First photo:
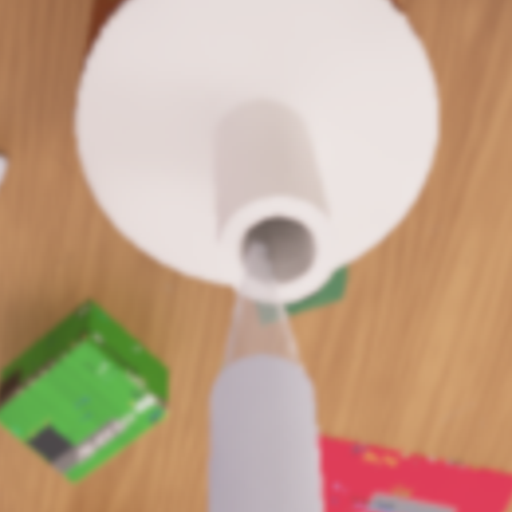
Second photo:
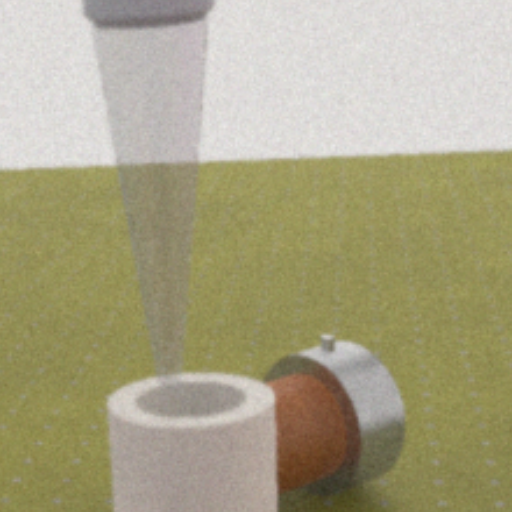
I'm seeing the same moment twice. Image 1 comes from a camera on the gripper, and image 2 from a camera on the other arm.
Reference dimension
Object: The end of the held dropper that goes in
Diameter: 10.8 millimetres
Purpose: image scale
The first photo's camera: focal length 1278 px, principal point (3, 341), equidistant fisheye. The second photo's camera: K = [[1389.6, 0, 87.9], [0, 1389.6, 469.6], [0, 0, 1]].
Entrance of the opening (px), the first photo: (278, 251)
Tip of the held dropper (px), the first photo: (256, 248)
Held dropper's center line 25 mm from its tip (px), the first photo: (260, 345)
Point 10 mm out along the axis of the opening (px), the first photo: (283, 286)
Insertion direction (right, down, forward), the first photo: [0.11, -0.55, 0.83]
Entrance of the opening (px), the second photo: (190, 398)
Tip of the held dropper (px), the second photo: (169, 385)
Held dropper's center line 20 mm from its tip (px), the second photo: (158, 188)
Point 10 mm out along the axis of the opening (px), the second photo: (186, 305)
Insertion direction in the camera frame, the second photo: [0.07, 0.93, 0.37]
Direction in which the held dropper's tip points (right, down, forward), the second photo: [0.08, 0.91, 0.40]
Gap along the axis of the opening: 3 mm
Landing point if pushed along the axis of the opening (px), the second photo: (171, 410)
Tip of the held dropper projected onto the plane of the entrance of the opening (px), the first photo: (255, 239)
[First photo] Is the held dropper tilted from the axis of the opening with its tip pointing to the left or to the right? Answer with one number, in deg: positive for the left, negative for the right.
-2
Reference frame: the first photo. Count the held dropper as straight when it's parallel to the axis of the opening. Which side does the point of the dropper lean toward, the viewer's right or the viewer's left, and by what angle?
The viewer's right, 2°
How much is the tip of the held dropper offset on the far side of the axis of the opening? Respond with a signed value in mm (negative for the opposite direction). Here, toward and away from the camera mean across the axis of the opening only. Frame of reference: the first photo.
-2
